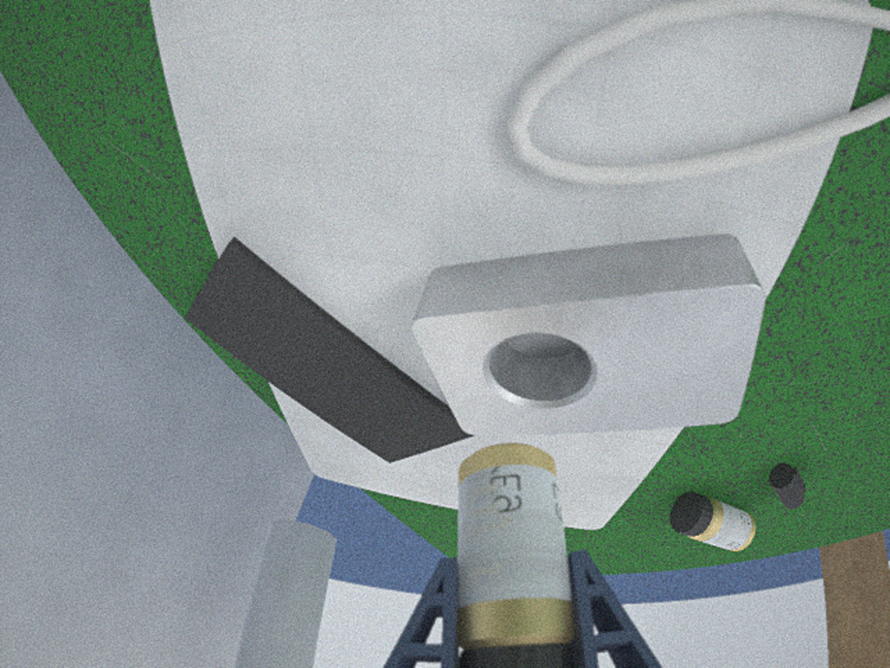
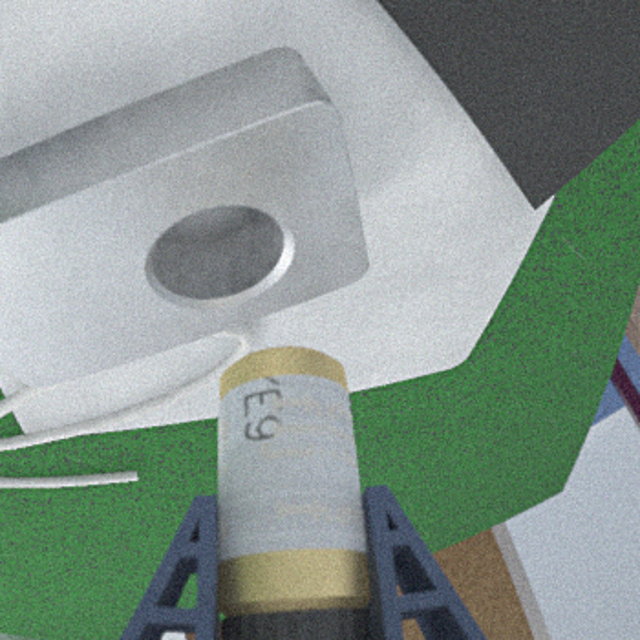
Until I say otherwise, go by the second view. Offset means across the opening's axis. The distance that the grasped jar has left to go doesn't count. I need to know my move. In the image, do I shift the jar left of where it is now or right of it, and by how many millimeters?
Left of it, 6.6 mm
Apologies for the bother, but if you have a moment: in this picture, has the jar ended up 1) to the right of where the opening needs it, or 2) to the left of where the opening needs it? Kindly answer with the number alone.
1
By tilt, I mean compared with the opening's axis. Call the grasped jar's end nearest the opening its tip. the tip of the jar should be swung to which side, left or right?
left
